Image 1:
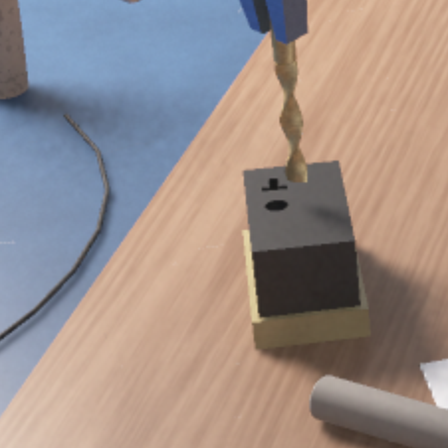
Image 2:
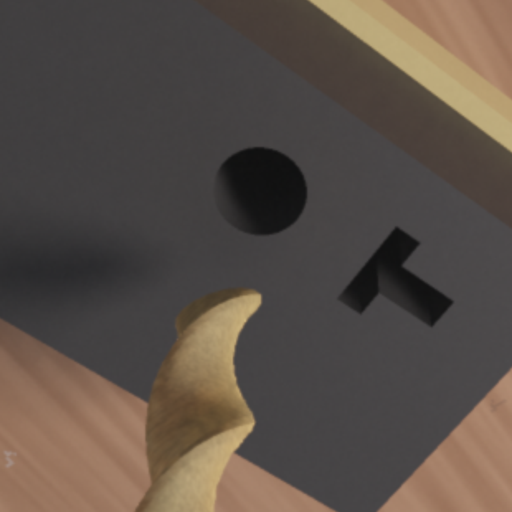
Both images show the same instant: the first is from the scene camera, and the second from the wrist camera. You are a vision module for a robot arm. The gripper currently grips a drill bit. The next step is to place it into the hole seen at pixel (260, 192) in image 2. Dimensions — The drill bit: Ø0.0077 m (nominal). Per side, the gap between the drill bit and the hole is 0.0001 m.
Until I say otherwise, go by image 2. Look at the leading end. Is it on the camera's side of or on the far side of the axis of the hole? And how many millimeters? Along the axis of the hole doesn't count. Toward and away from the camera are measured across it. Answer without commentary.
7.5 mm to the far side
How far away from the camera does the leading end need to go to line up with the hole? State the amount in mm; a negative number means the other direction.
-7.5
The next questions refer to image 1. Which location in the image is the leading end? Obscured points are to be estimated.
(296, 180)
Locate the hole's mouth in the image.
(276, 205)
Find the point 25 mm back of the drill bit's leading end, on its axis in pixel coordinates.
(290, 113)
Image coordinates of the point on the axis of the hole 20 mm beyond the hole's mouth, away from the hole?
(271, 153)
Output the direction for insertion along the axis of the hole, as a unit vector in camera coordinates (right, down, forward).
[0.00, 0.87, 0.49]
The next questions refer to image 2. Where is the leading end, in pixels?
(218, 311)
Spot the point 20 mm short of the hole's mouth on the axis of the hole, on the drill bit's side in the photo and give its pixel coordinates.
(247, 301)
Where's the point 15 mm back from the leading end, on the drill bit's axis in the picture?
(202, 409)
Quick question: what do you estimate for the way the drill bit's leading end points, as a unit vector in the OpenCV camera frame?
[-0.02, -0.55, 0.84]
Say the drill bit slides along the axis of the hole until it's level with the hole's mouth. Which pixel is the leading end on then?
(225, 267)
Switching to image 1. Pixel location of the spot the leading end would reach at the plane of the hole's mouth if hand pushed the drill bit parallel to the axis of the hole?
(298, 201)
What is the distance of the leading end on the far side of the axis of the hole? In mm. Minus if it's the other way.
1.6
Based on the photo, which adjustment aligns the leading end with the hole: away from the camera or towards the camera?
Towards
